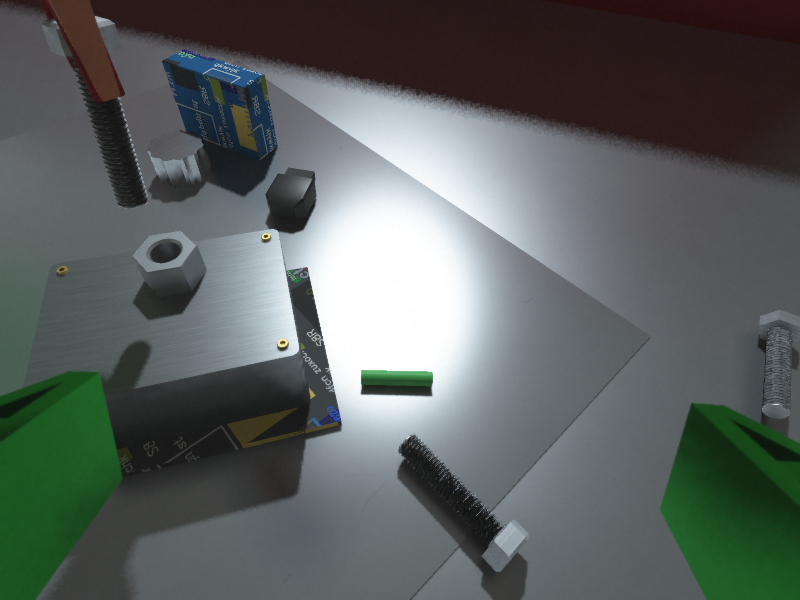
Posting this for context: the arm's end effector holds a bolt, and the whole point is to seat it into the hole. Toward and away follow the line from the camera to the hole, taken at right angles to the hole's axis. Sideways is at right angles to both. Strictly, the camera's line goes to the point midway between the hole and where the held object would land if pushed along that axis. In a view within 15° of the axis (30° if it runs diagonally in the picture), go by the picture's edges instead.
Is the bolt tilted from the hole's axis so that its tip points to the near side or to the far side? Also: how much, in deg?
11° to the near side
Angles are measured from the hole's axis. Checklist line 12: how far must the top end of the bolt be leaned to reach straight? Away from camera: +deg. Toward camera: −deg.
-11°
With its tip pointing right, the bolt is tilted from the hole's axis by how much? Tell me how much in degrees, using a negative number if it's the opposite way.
-8
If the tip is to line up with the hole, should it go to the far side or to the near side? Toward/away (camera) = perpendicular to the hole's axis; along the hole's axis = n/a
Far side
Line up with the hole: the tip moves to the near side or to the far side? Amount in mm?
2.5 mm to the far side
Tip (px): (133, 202)
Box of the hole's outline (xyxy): [148, 240, 179, 261]
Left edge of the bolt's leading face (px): (118, 205)
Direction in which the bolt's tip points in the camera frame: [-0.04, 0.80, 0.60]
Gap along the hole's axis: 26.5 mm
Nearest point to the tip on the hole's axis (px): (138, 196)
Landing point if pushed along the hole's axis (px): (160, 256)
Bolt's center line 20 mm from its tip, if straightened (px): (108, 152)
